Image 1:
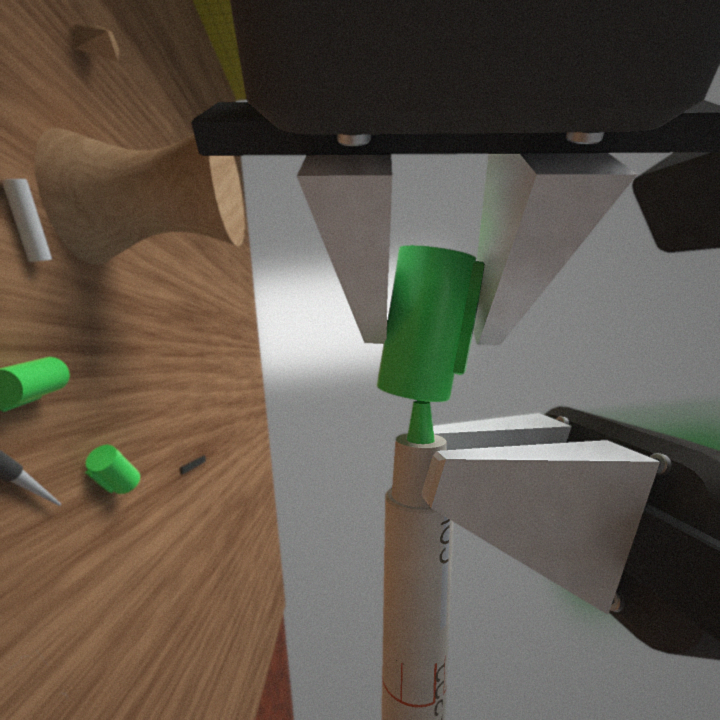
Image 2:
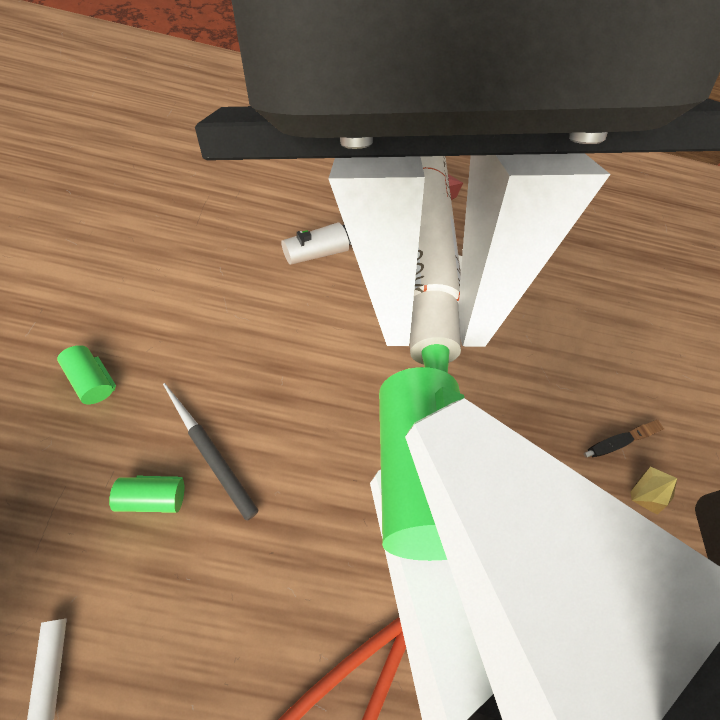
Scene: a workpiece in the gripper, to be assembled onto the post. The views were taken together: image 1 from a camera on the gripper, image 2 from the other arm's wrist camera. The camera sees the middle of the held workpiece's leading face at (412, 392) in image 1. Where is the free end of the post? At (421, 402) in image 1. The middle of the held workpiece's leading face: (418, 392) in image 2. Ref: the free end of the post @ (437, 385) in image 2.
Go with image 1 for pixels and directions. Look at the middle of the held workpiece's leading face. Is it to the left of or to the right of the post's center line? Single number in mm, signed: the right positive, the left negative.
-2
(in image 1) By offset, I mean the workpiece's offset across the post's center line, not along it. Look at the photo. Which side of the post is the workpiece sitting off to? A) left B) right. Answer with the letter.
A
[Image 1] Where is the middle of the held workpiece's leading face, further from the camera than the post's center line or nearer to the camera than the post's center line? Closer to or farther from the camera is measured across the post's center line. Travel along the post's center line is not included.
Further
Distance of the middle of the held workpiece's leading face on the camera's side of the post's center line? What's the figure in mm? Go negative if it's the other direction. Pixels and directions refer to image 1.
-4
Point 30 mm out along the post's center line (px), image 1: (425, 275)
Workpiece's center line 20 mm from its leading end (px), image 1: (426, 312)
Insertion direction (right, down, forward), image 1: [-0.01, 0.99, 0.12]
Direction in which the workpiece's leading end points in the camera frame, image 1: [-0.16, 0.98, 0.12]
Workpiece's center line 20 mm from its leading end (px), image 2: (426, 471)
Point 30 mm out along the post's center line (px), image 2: (447, 519)
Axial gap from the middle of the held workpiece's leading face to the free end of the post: 1 mm
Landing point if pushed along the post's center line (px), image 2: (418, 386)
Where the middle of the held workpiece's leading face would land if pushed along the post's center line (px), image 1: (412, 398)
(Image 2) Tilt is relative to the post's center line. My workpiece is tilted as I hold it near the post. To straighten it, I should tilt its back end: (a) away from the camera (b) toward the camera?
a
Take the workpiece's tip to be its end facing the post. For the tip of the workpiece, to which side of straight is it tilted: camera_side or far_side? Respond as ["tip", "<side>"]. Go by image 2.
["tip", "far_side"]
